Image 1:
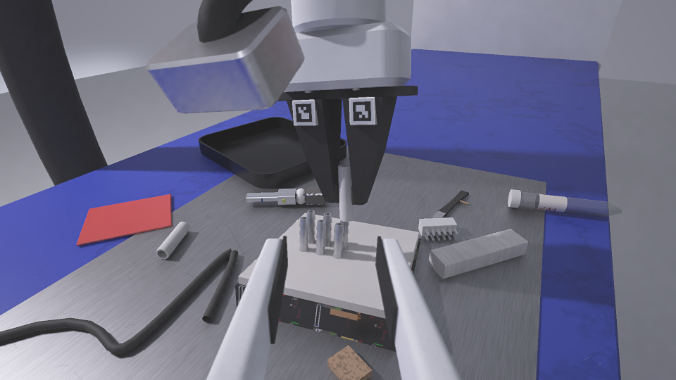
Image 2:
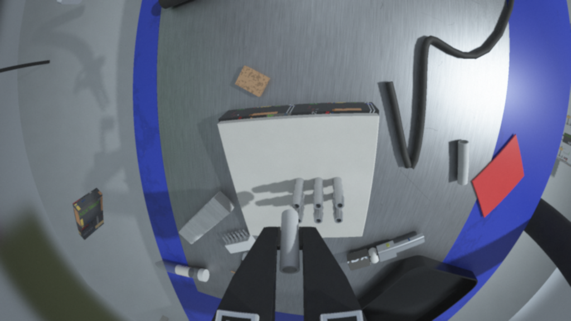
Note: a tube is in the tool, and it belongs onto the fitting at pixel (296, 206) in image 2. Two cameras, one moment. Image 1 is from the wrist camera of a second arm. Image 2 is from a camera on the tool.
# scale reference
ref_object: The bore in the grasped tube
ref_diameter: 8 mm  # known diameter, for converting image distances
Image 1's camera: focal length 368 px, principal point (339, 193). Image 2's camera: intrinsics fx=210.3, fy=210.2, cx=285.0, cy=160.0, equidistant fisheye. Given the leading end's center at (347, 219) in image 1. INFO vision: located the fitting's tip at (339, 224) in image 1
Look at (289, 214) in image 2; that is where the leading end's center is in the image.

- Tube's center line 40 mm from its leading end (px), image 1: (345, 167)
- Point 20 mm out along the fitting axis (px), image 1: (340, 199)
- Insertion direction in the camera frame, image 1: [-0.04, 0.94, 0.35]
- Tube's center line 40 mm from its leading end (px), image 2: (289, 268)
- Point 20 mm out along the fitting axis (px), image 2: (293, 229)
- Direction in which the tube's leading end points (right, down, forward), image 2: [0.02, -0.57, 0.82]
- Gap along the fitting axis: 2.4 mm
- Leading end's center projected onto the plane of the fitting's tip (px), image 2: (290, 211)
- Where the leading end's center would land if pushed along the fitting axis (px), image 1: (347, 222)
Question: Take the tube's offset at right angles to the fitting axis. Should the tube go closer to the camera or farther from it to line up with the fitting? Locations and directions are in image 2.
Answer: Closer
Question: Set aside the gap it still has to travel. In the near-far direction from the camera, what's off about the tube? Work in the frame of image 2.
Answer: It's too far from the camera.
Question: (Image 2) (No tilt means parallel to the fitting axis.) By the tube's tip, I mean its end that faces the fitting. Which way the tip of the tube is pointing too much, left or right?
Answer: It points too much to the left.
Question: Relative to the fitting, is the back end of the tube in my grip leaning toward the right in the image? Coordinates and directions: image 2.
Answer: Yes
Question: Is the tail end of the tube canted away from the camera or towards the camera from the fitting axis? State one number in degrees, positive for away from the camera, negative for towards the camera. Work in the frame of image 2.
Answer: 3
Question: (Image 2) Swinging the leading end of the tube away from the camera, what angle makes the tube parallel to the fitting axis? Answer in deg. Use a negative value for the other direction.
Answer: 3
